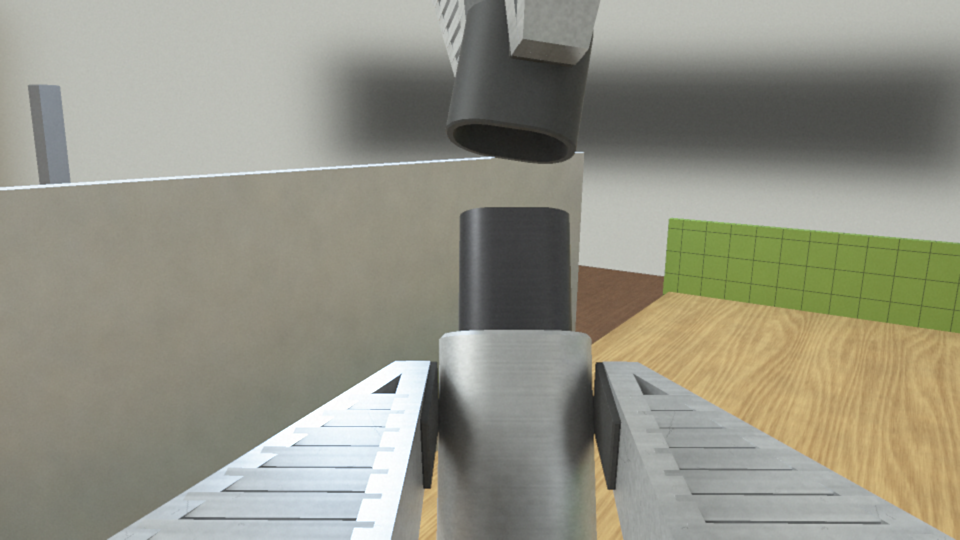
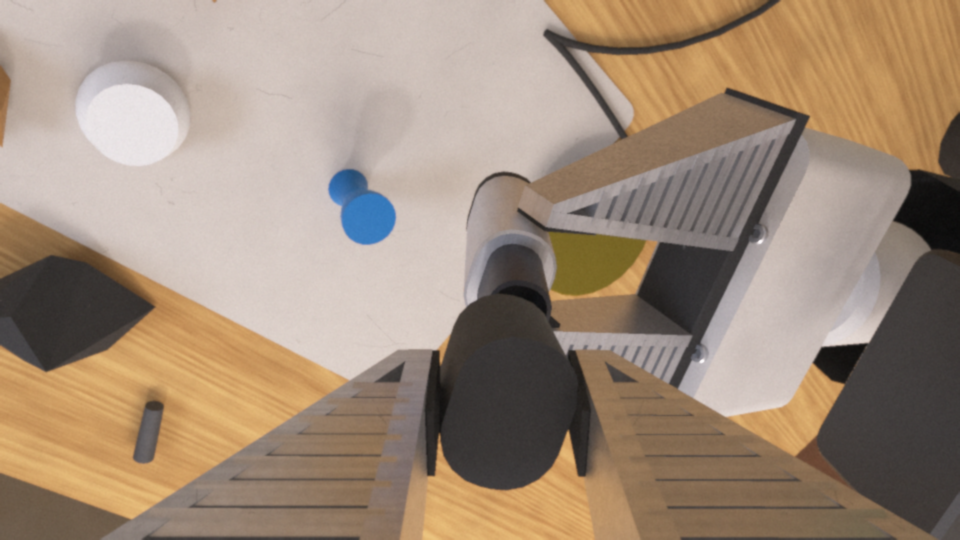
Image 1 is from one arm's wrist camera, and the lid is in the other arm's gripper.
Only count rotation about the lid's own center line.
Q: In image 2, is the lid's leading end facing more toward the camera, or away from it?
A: Away
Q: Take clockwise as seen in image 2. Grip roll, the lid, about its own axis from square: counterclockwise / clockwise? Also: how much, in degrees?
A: 17 deg clockwise
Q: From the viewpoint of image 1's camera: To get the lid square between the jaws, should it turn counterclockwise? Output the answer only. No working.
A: No
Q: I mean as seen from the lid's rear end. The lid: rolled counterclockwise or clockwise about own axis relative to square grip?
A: Clockwise
